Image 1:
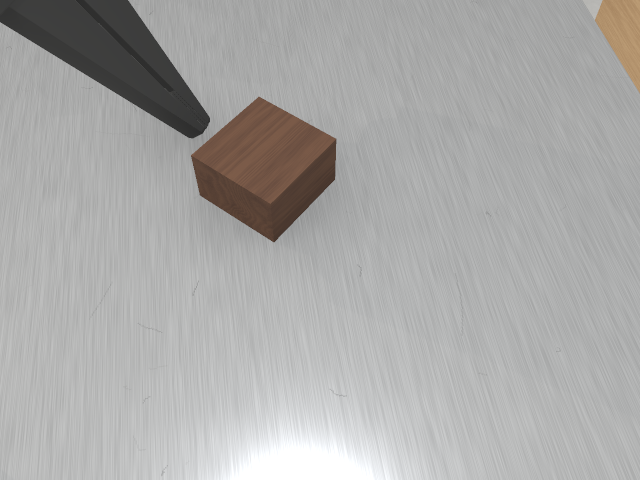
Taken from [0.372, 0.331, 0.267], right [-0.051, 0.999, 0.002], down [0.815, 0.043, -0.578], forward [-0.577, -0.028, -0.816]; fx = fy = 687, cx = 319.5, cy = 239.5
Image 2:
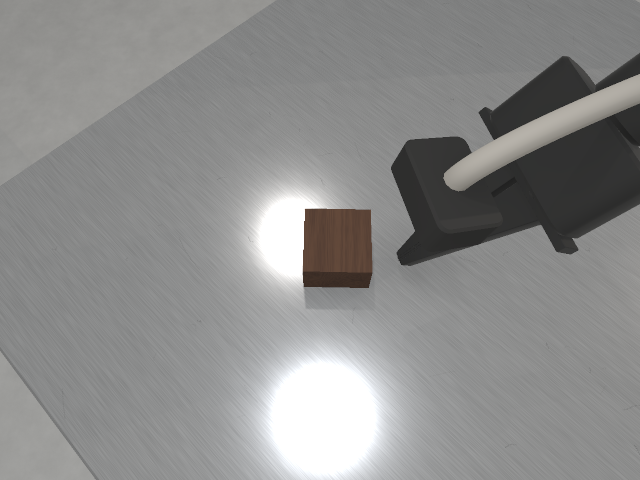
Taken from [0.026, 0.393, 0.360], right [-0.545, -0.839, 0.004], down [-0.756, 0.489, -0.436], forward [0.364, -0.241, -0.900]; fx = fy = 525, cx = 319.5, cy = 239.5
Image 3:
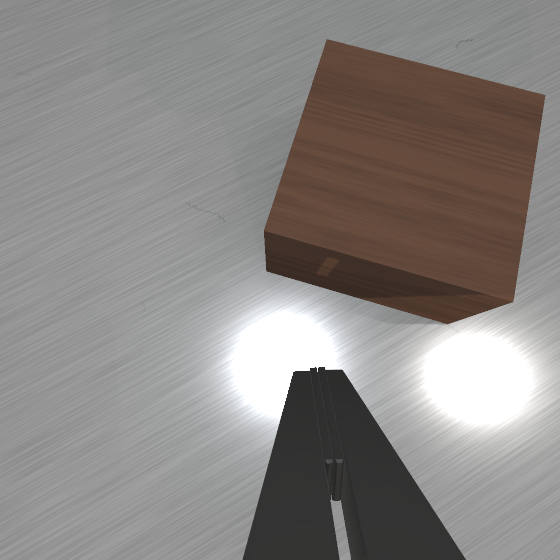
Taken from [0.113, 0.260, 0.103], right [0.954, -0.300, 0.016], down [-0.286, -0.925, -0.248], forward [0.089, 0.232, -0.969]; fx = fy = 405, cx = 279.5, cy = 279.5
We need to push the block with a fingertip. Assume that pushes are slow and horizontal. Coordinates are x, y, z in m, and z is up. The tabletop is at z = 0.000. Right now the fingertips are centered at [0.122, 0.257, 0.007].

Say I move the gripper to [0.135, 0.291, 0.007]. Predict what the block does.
It slides, and turns clockwise by about 15° (seen from above).

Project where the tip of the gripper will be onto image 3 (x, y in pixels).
[319, 234]

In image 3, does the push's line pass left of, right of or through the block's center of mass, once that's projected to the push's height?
Left of it
